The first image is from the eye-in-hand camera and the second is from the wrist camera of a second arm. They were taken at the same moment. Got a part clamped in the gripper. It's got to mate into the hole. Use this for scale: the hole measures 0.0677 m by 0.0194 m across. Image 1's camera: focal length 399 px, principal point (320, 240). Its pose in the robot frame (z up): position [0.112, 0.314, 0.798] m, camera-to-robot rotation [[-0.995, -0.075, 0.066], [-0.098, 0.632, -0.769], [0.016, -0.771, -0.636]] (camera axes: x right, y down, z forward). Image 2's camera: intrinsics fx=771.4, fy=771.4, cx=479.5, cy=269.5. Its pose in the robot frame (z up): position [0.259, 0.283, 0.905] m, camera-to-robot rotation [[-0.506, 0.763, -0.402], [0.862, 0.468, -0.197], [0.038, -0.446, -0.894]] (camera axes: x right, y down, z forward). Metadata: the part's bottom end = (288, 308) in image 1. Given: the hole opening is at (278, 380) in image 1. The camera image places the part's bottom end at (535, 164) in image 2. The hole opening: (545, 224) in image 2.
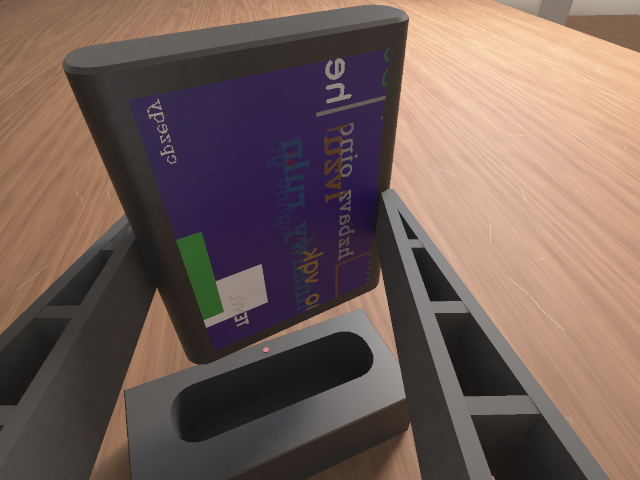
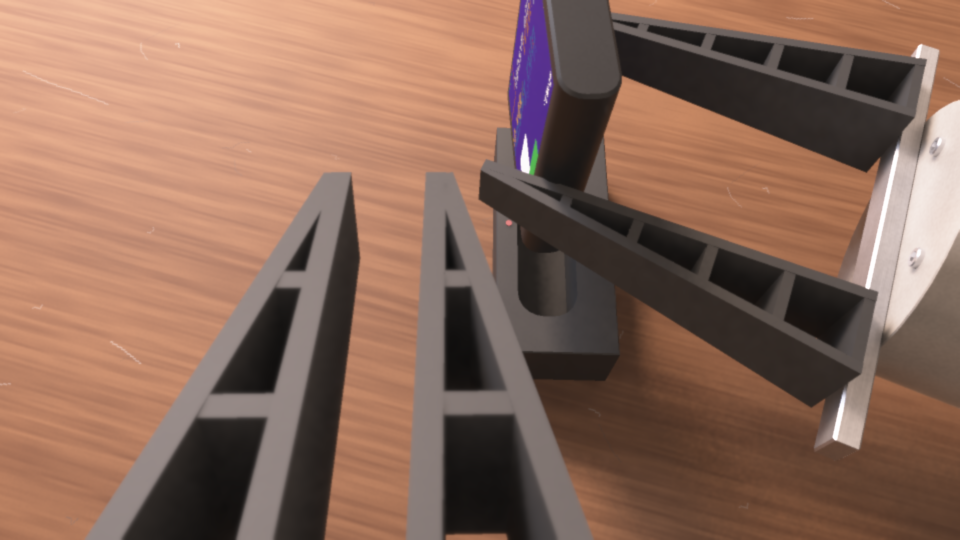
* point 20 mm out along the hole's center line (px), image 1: (274, 343)
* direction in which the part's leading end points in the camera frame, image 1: [0.02, 0.75, 0.66]
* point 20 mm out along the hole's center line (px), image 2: (552, 192)
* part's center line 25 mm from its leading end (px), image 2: (546, 117)
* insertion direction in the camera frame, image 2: [-0.04, 0.45, 0.89]
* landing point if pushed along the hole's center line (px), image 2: (528, 207)
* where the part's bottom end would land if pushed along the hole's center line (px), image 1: (290, 359)
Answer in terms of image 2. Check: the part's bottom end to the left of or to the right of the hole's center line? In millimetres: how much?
7.0 mm left
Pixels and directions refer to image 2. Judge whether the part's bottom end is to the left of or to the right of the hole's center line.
left
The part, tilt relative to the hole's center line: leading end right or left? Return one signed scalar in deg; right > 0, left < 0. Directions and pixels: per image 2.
-1.2
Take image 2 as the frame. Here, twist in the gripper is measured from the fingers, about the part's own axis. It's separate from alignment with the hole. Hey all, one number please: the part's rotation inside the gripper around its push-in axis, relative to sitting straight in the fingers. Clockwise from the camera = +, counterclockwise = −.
-27.2°
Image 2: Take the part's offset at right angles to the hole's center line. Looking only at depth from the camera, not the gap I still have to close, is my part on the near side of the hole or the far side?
It's on the far side.
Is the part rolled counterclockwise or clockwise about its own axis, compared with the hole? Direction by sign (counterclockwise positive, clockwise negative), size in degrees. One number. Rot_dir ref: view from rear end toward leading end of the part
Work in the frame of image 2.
+4.7
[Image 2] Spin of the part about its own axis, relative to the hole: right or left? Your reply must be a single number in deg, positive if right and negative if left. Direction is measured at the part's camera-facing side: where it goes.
+4.7
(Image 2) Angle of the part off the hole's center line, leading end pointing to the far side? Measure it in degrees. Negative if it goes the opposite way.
+2.4
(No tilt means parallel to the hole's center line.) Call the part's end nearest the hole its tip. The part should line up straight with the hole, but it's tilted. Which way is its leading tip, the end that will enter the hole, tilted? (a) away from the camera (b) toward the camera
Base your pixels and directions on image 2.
a
